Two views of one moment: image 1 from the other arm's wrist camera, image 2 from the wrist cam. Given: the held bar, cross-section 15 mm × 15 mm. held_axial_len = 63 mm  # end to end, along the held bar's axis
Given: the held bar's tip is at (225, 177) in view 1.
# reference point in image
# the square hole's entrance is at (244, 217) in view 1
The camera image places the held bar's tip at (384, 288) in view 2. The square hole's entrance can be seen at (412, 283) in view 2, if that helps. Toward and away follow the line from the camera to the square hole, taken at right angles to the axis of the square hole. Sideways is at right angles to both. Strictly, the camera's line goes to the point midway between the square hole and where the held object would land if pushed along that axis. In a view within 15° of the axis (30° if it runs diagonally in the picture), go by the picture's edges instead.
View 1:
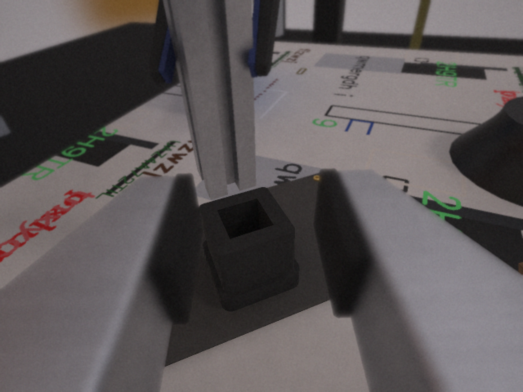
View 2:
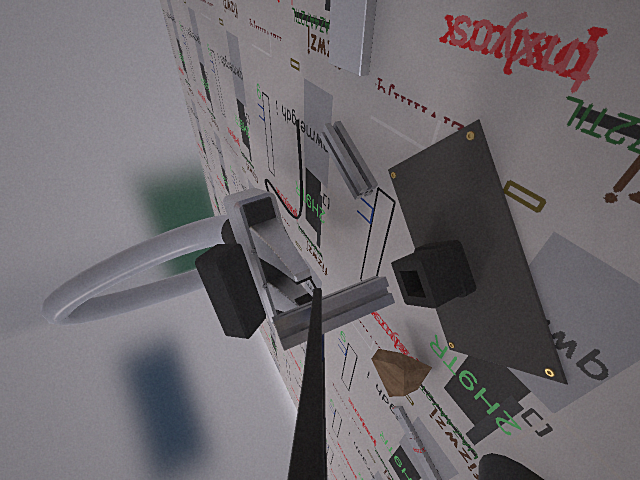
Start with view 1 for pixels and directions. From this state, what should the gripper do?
Swing the held bar's rear end 7.9° away from the viewer, pivoting on its tip. Shift the held bar 4.5 mm to the right and 0.5 mm away from the viewer. Then slide it straight in.
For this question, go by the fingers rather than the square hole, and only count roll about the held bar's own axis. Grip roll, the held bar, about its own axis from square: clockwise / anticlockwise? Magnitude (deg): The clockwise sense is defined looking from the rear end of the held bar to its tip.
anticlockwise, 30.5°
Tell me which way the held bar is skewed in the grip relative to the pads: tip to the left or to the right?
left
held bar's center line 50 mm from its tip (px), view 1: (205, 5)
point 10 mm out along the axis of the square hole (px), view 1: (242, 196)
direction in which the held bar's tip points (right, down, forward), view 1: [0.00, 0.69, 0.73]
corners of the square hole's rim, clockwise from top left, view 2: (399, 270), (416, 270), (426, 297), (408, 296)
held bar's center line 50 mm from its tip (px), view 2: (301, 323)
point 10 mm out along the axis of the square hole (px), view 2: (399, 290)
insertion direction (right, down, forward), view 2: [0.87, -0.32, 0.38]
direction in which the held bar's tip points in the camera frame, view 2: [0.91, -0.32, 0.24]
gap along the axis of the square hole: 19.0 mm
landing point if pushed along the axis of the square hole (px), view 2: (410, 276)
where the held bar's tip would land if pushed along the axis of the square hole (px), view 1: (232, 220)
